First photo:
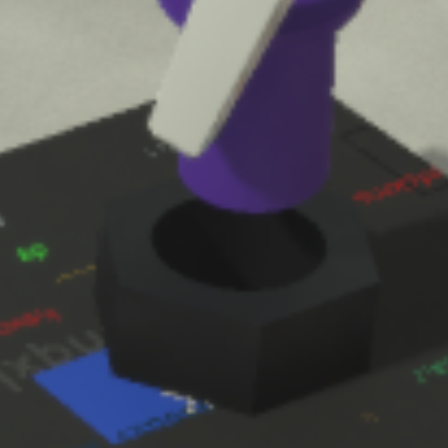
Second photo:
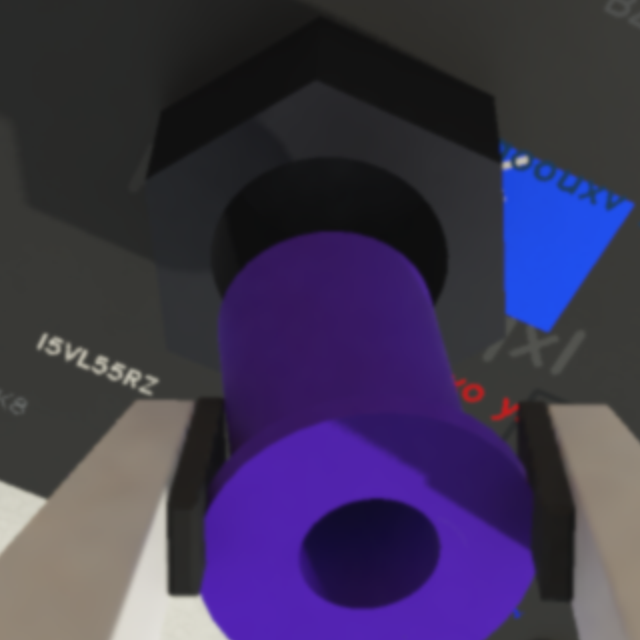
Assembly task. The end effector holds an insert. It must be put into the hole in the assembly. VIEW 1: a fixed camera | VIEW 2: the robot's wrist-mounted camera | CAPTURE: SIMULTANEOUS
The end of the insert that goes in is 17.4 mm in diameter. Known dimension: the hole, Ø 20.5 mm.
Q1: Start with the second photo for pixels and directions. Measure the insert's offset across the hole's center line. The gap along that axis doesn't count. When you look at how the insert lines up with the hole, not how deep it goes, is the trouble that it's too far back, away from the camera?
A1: No

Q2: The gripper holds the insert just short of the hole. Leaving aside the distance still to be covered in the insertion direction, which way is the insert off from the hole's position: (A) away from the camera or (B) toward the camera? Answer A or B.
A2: B

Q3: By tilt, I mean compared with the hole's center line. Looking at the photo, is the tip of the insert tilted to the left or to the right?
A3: To the left.

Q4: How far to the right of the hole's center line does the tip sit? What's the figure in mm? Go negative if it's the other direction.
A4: 0

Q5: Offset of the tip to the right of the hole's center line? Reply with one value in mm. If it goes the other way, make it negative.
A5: 0

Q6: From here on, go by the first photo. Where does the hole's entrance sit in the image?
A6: (238, 242)

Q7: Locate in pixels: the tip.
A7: (253, 164)

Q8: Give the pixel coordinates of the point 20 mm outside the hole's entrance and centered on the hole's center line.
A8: (253, 95)

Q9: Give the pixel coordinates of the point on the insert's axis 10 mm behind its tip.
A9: (256, 95)

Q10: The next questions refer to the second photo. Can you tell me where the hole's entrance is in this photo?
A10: (329, 260)

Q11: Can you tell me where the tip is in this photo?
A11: (325, 324)

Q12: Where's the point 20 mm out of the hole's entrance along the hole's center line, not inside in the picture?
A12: (323, 400)

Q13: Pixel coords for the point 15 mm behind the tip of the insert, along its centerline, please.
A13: (347, 439)

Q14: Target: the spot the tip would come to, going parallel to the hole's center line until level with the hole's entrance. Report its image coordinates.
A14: (328, 252)

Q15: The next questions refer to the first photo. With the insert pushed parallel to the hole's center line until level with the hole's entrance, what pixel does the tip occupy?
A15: (245, 243)

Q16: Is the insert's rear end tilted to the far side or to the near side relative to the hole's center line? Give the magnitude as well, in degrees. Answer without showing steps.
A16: Near side, 7.1°

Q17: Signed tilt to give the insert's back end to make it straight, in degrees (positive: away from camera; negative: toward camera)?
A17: +7.1°
